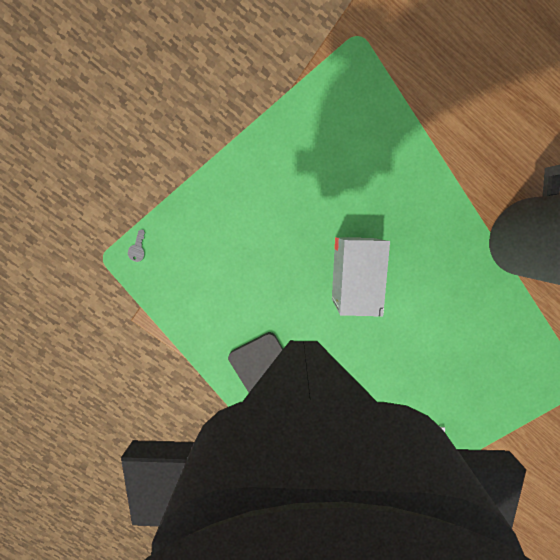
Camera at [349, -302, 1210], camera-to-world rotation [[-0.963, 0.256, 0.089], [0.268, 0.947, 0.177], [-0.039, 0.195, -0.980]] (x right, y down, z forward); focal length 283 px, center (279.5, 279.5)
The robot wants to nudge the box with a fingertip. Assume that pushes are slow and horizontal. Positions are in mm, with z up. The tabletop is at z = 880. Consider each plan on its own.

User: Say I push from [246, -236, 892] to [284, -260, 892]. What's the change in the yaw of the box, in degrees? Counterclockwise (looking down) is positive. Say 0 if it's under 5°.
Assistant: 43

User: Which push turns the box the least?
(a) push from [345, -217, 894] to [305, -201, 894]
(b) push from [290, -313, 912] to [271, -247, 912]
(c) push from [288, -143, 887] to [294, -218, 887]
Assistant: (c)

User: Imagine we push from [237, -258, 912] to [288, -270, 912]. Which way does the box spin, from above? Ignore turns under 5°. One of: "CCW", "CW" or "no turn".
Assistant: CCW

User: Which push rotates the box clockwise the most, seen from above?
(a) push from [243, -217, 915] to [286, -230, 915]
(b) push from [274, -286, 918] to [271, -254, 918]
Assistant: (b)

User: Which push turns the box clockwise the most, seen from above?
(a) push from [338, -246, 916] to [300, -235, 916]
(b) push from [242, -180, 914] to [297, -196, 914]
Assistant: (b)
